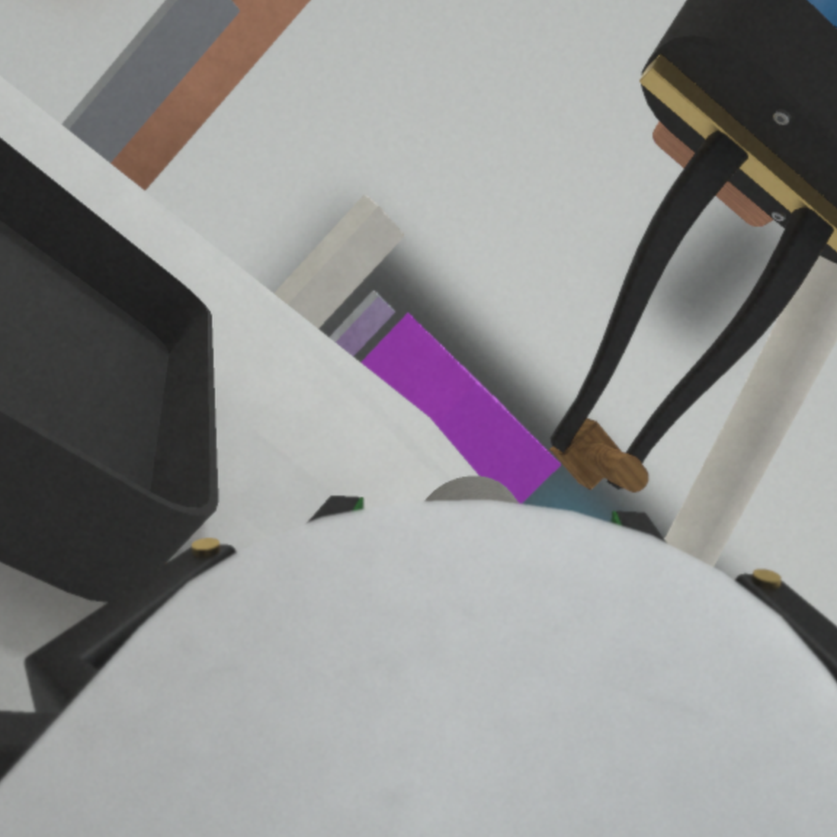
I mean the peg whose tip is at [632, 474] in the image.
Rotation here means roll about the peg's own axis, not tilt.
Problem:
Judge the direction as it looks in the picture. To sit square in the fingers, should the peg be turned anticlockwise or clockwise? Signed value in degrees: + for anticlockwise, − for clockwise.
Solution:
+15
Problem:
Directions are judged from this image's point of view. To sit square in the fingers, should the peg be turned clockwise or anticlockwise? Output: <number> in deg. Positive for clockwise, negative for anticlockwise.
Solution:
-15
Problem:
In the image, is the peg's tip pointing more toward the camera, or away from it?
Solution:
Toward
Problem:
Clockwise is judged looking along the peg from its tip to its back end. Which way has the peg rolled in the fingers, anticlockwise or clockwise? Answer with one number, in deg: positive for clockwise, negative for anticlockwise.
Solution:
+15
